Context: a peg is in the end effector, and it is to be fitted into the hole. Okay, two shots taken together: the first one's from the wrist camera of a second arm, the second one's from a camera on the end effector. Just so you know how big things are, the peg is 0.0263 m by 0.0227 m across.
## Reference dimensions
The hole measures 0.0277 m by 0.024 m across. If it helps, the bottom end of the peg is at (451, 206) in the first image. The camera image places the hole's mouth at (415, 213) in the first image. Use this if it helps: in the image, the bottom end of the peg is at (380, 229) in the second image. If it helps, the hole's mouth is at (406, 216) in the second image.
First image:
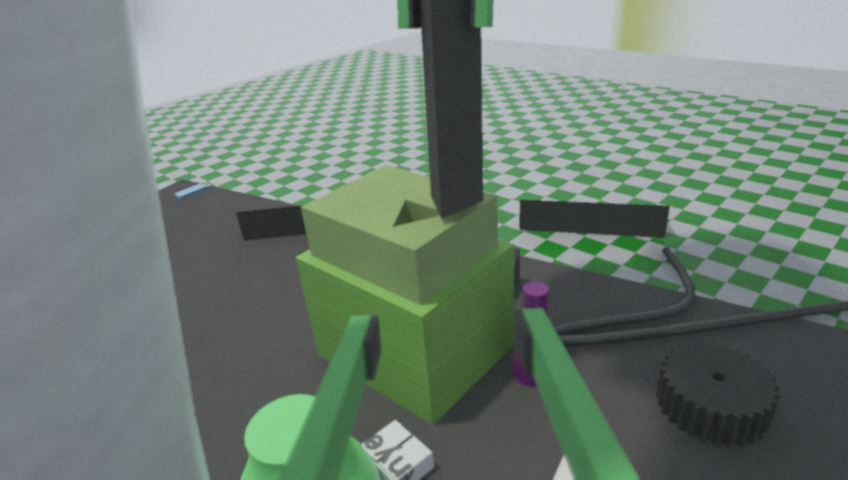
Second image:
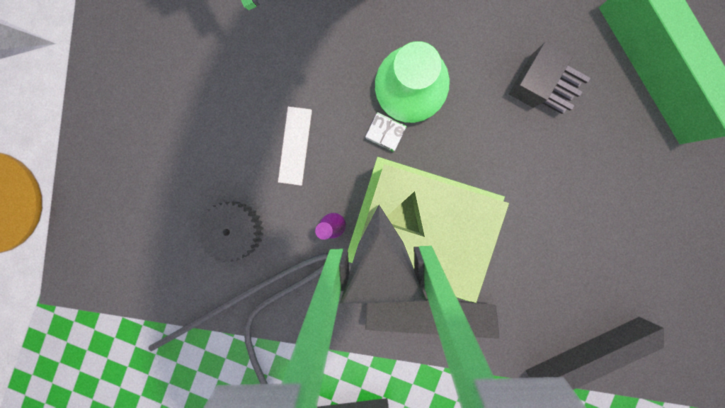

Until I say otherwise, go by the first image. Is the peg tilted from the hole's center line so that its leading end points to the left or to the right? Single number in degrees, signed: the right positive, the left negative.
-1.2

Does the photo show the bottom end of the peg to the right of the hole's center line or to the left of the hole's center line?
right

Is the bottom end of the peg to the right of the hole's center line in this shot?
yes

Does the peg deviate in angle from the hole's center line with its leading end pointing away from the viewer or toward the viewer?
toward

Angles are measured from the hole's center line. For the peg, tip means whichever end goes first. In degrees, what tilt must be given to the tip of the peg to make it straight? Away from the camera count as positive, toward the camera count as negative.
+2.5°

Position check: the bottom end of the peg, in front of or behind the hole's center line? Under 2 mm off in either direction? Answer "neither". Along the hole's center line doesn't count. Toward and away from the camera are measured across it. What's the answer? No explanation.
neither

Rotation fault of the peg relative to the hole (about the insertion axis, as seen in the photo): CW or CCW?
CCW
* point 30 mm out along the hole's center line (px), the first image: (409, 152)
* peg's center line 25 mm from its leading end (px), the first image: (449, 155)
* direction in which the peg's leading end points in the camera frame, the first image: [0.06, 0.88, 0.47]
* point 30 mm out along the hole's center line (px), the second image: (411, 220)
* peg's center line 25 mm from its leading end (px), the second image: (380, 236)
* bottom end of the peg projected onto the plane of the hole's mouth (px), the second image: (380, 229)
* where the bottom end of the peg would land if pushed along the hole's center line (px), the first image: (451, 209)
